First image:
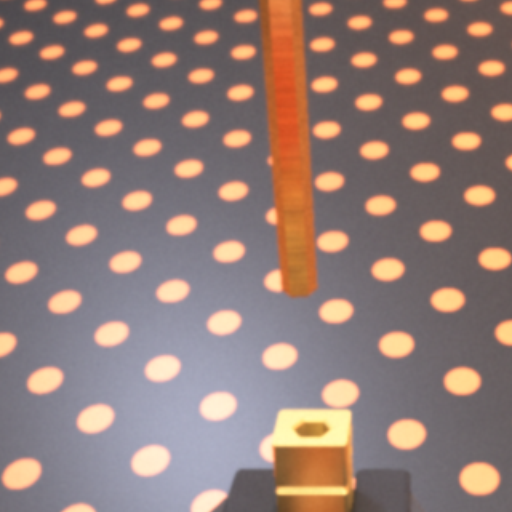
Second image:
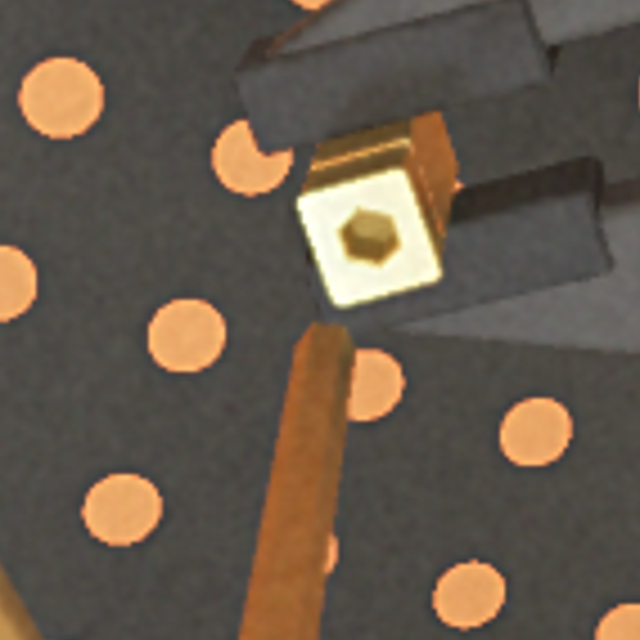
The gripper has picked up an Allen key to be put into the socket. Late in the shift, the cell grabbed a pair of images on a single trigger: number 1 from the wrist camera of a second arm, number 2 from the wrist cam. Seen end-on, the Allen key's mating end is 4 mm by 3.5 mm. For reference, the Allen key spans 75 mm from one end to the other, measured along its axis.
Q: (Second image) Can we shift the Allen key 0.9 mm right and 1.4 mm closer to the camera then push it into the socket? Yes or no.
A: No. Swing the Allen key's rear end 2 degrees left, pivoting on its tip. Roll it 6 degrees clockwise, as seen from its rear end. Then make that move, and push it straight in.
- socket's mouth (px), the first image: (312, 427)
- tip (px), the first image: (299, 291)
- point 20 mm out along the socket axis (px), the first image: (302, 272)
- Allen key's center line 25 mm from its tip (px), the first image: (284, 64)
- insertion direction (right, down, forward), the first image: [0.01, 0.88, 0.47]
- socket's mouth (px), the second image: (369, 238)
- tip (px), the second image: (326, 347)
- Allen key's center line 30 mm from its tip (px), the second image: (292, 553)
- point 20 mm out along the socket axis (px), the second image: (341, 349)
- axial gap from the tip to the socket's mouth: 17.1 mm
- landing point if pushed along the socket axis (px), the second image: (351, 252)
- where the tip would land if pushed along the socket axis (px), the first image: (307, 420)
